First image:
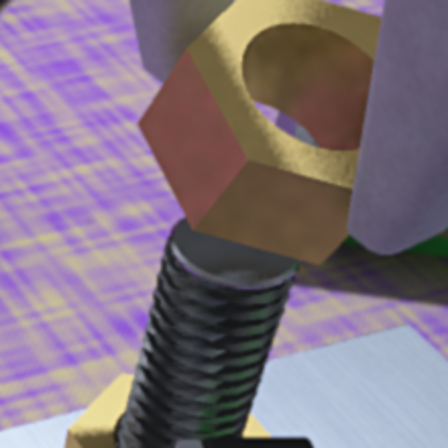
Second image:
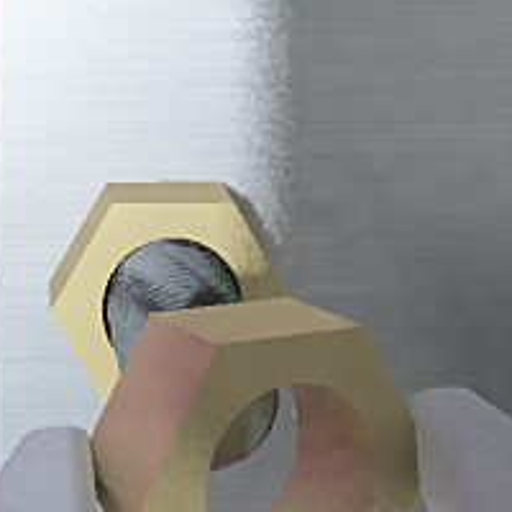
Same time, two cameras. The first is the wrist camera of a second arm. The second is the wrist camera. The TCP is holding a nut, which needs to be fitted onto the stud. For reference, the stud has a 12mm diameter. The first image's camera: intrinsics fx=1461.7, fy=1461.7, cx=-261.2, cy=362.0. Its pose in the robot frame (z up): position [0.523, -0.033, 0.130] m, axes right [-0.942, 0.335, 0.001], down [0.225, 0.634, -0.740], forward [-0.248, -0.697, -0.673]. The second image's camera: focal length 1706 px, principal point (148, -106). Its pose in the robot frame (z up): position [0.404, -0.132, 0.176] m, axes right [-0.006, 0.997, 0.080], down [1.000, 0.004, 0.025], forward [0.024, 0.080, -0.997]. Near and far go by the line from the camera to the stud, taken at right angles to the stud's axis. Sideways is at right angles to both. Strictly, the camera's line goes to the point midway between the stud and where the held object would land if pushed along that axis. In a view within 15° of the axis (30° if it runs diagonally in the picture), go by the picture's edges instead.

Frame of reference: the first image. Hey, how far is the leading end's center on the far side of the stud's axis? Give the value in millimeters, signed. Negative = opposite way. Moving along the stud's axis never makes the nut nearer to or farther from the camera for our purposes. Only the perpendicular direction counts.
-0.1
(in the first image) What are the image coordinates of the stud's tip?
(234, 243)
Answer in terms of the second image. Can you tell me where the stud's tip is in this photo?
(204, 398)
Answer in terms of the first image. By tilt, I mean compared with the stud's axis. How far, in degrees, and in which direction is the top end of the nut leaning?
16.1° to the right
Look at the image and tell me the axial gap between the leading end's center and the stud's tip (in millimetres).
9.1 mm
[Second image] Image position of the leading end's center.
(219, 441)
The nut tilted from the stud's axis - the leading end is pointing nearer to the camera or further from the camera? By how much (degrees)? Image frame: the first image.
Further, 14.3 degrees
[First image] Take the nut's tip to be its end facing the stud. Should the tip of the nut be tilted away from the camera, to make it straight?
No
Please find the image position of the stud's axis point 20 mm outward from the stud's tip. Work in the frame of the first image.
(290, 48)
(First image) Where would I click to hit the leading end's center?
(258, 160)
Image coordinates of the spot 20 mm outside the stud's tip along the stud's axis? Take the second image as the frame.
(239, 498)
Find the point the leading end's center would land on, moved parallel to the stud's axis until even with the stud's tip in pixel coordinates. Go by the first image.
(234, 244)
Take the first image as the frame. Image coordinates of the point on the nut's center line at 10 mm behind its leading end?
(316, 87)
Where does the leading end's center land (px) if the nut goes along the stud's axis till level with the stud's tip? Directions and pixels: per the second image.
(204, 400)
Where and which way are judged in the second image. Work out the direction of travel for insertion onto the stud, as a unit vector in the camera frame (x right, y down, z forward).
[-0.08, -0.02, 1.00]
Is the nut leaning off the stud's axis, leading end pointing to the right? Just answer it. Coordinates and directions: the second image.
No
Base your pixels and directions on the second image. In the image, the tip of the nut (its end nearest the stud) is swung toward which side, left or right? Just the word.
left
